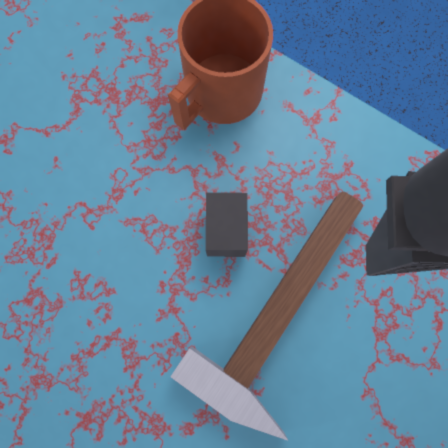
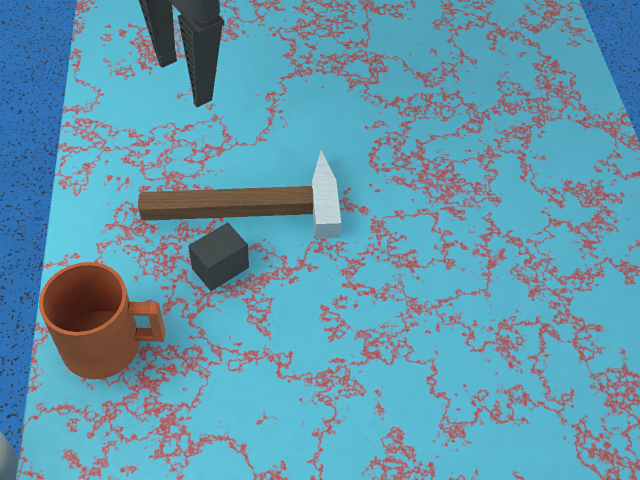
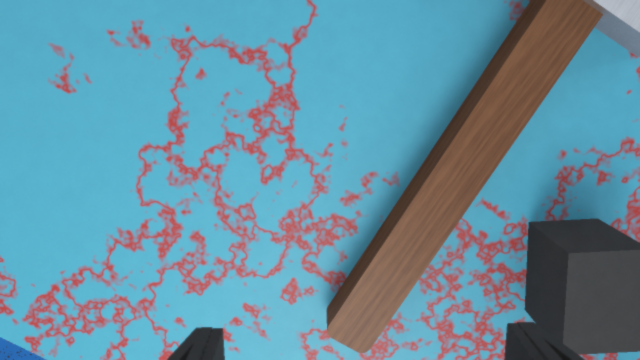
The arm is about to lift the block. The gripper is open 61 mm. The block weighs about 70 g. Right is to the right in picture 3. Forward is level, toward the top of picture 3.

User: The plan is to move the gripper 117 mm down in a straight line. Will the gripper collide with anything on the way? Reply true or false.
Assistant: false
